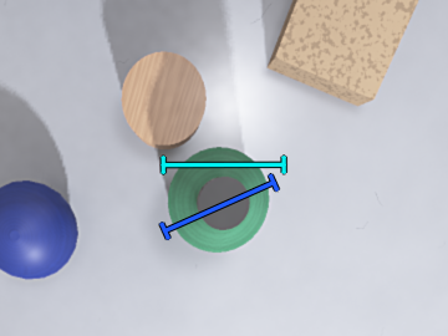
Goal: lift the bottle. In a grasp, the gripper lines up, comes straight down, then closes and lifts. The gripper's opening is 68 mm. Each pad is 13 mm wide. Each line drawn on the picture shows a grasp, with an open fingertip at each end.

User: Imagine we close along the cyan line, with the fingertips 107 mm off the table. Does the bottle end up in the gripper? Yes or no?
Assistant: No
